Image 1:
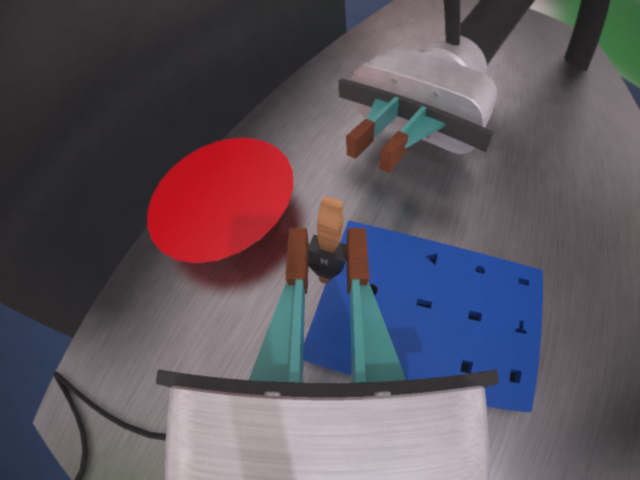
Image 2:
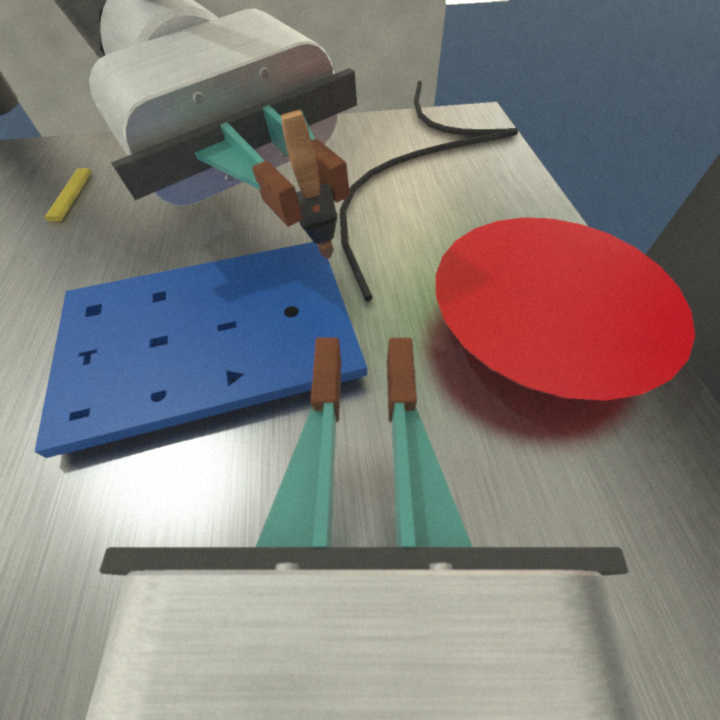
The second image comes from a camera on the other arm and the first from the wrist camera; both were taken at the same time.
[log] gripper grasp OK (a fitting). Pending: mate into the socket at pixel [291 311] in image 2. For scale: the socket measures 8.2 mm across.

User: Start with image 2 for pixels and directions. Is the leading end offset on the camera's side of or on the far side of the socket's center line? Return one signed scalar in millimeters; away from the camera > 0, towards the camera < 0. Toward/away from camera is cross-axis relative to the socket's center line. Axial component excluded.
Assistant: +12.9
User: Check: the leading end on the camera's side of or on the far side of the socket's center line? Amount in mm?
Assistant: 12.9 mm to the far side
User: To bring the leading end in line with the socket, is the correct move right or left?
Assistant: left
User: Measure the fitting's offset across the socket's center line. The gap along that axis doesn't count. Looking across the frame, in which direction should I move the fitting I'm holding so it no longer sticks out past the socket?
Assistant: To the left.
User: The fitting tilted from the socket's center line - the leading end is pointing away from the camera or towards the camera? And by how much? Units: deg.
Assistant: 3 degrees away
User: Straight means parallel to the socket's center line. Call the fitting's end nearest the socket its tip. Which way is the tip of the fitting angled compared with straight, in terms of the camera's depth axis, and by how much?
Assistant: Away from the camera, 3°
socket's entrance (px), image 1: [371, 289]
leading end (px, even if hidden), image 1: [324, 280]
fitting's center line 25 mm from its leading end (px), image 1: [326, 259]
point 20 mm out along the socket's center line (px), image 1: [373, 276]
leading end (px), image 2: [328, 256]
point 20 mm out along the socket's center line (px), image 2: [284, 284]
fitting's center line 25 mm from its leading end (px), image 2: [317, 216]
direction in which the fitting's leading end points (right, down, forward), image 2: [0.11, 0.51, 0.85]
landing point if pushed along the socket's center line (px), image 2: [331, 288]
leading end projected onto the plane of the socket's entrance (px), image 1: [327, 294]
